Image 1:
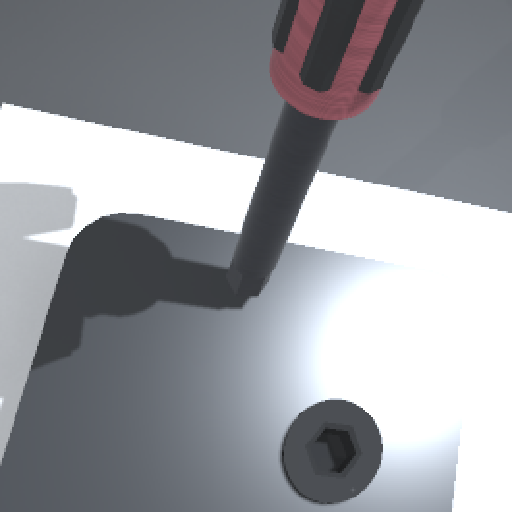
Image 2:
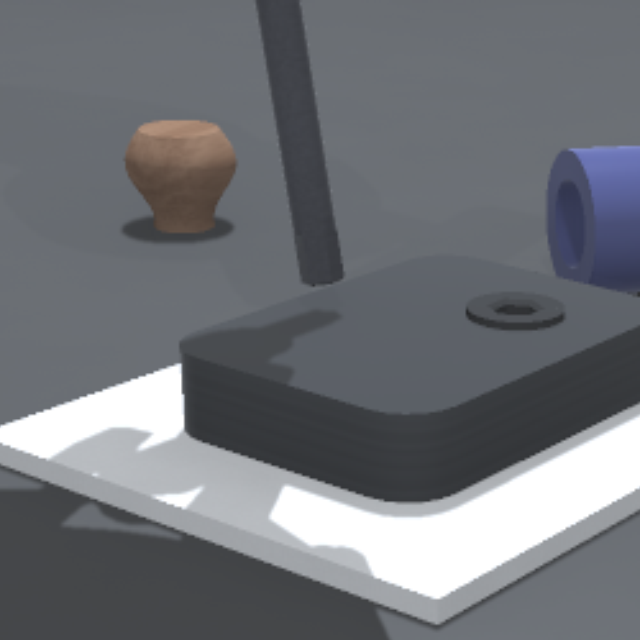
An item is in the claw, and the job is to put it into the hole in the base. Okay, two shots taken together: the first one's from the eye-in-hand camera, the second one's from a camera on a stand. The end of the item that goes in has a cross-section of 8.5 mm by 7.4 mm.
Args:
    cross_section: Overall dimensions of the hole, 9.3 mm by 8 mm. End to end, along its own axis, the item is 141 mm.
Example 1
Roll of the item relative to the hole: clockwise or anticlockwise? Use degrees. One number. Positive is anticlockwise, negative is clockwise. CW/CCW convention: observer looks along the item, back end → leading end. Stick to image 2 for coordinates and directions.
7
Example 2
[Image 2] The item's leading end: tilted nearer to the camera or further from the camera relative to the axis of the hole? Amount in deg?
7 degrees nearer
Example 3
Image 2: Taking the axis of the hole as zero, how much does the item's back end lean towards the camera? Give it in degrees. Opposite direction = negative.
-7
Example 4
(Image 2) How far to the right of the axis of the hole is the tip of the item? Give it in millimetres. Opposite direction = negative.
-38
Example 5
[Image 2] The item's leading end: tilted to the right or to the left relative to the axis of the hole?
Right
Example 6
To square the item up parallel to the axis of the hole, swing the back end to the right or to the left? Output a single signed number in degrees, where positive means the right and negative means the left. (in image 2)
8
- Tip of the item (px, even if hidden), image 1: (247, 279)
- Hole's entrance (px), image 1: (334, 450)
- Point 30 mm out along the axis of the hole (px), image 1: (366, 436)
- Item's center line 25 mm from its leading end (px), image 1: (268, 223)
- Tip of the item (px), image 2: (323, 282)
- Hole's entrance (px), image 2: (515, 306)
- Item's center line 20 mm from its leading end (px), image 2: (306, 179)
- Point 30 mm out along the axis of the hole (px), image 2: (518, 155)
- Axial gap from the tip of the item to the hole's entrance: 5 mm
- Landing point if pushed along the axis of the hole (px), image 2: (323, 305)
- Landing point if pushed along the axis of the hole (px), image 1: (244, 284)
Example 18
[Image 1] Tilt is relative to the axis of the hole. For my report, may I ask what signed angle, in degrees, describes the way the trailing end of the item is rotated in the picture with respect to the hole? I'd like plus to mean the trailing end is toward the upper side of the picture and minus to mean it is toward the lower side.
+11°
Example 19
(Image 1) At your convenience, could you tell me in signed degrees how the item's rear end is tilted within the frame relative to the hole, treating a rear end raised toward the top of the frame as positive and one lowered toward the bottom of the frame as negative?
+11°
